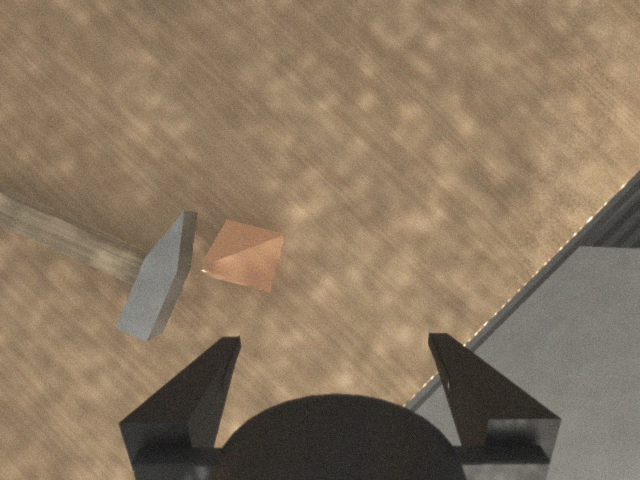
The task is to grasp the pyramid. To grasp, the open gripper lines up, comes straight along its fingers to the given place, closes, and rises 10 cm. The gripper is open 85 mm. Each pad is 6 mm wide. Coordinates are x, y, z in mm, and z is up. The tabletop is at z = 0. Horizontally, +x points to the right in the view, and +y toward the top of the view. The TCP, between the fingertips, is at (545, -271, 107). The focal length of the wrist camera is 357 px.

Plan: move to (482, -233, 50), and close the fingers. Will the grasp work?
Yes

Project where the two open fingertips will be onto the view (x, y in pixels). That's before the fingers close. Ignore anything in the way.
(162, 251) and (299, 248)
